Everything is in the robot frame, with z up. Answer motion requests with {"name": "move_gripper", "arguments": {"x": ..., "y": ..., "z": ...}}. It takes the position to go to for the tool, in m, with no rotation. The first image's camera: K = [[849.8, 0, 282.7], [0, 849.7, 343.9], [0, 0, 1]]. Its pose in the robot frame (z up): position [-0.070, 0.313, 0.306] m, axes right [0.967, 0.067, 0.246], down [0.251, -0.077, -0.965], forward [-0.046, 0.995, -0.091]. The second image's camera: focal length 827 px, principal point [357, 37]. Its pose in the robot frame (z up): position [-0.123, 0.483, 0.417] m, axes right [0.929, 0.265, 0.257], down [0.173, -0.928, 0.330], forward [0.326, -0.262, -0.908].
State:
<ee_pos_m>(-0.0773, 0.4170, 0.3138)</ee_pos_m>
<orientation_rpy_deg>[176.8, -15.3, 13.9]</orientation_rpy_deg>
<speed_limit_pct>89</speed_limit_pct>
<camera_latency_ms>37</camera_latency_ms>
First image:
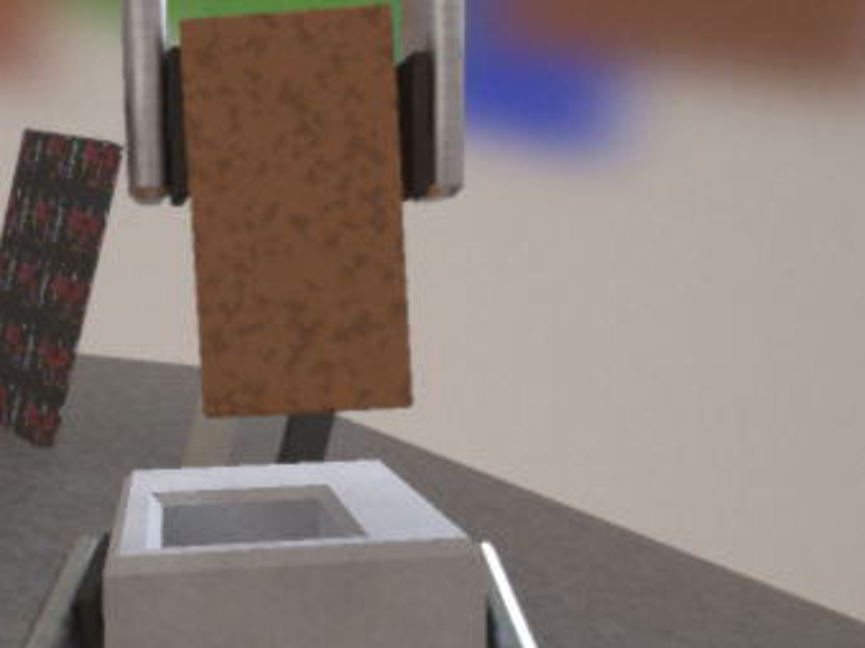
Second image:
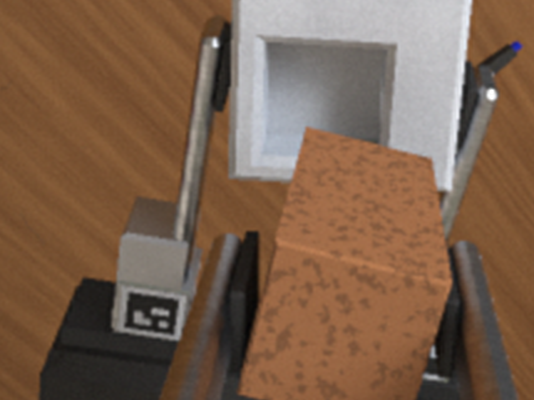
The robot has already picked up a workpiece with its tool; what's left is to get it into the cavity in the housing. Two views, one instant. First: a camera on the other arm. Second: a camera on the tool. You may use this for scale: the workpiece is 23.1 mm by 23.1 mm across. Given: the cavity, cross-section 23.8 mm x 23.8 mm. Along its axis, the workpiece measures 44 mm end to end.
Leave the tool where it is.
{"name": "move_gripper", "arguments": {"x": -0.0773, "y": 0.4170, "z": 0.3138}}
